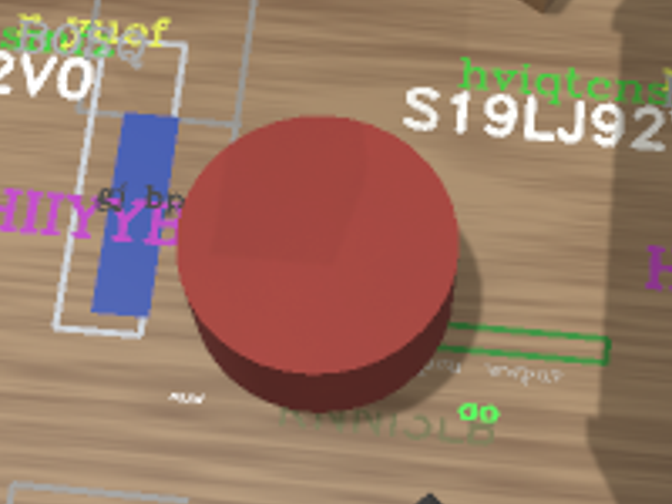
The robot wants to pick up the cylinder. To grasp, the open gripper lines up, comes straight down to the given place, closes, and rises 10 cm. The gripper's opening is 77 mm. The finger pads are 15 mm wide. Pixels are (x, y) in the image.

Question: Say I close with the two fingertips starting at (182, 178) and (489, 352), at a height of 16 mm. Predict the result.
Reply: It's held firmly, and lifts cleanly.
